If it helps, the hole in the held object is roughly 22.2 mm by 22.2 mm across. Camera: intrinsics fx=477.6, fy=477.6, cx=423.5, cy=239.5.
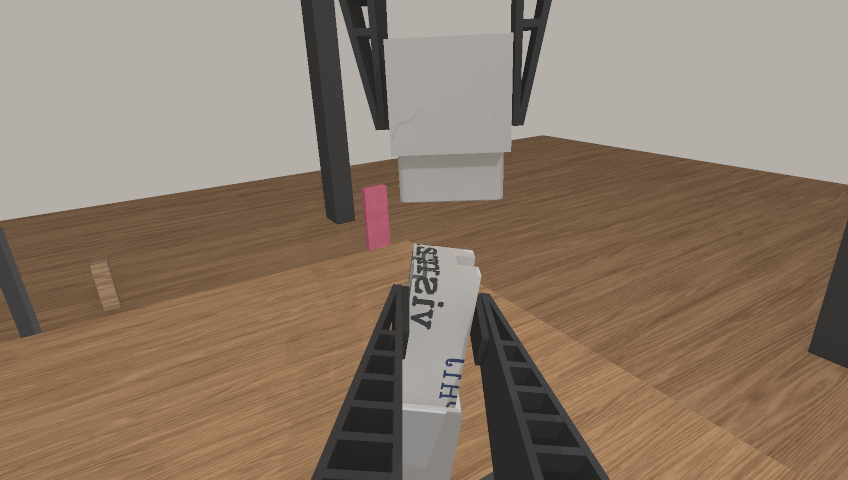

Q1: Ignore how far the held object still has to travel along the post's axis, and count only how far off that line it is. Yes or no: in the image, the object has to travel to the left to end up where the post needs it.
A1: No
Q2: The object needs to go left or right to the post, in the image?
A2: Right
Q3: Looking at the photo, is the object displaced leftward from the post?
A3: Yes
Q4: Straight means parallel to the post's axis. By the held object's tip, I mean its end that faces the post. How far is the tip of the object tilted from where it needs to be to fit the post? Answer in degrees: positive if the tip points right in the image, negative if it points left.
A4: +10°
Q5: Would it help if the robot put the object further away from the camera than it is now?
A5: No
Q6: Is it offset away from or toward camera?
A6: Away
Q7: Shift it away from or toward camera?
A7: Toward
